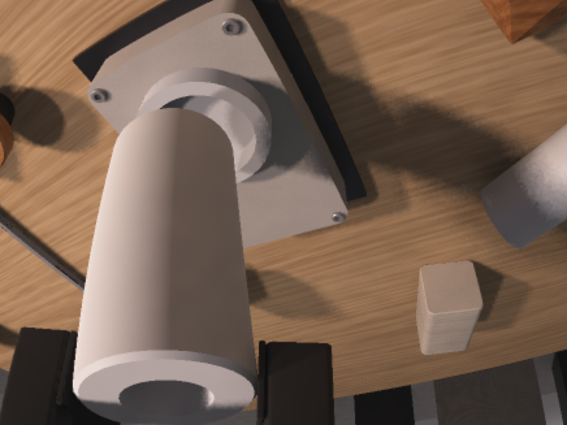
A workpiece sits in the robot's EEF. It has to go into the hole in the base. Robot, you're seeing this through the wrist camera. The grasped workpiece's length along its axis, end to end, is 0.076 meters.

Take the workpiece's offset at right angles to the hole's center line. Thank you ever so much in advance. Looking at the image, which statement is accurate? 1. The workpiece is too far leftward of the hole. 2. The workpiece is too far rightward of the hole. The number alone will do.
1

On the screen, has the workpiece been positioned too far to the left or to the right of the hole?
It has been positioned too far to the left.

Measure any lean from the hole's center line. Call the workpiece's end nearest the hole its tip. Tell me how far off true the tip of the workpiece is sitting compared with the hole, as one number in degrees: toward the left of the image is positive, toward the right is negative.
6°

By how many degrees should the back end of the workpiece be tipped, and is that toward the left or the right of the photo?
6°, toward the left.

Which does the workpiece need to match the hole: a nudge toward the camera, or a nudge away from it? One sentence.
It needs a nudge away from the camera.

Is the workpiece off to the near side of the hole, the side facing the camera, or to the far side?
near

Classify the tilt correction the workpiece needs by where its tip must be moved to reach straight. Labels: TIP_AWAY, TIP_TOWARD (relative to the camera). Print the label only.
TIP_TOWARD
